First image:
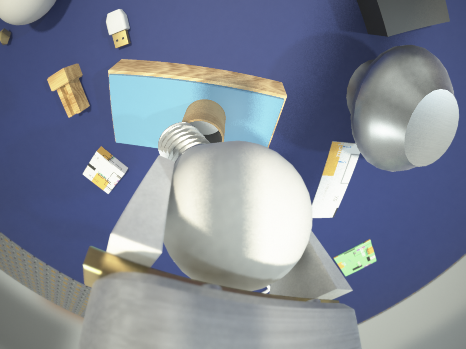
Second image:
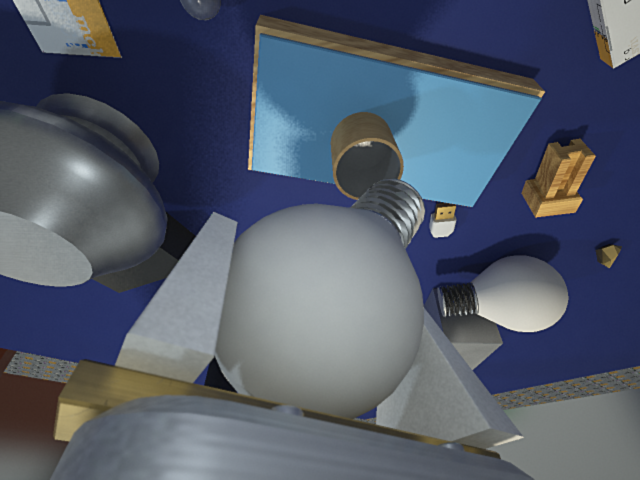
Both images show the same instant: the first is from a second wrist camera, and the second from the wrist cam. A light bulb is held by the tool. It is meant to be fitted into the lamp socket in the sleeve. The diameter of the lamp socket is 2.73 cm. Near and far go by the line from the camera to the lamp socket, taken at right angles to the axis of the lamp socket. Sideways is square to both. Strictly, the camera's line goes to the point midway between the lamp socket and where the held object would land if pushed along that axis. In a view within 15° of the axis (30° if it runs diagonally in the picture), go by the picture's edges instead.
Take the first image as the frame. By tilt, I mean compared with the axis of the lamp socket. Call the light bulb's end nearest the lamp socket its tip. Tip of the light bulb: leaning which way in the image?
Left

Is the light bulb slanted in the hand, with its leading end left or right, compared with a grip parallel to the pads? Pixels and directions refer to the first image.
Left

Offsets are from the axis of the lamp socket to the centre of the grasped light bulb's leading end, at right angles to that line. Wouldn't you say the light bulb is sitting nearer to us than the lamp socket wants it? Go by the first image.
Yes

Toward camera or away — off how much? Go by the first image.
4.4 mm toward the camera.

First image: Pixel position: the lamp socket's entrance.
(200, 139)

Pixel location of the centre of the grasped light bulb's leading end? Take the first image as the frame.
(178, 141)

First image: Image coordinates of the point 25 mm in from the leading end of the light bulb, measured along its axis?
(196, 166)

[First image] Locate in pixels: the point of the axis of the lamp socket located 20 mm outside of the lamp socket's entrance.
(196, 160)

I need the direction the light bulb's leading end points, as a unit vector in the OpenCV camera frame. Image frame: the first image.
[-0.53, -0.59, 0.61]

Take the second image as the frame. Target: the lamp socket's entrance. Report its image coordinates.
(368, 171)

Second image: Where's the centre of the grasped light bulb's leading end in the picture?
(395, 205)

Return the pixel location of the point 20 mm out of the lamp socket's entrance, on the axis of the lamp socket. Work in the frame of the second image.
(374, 198)

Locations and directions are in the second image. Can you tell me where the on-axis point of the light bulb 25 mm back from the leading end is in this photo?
(368, 239)

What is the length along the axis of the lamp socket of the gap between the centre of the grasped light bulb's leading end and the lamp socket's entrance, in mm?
13.2 mm

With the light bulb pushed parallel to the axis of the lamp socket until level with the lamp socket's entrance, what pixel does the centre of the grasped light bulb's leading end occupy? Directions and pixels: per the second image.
(389, 188)

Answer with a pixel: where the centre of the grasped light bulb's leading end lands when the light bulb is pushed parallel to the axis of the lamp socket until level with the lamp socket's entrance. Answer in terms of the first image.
(182, 129)

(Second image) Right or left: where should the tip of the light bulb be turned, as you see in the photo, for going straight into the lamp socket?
left
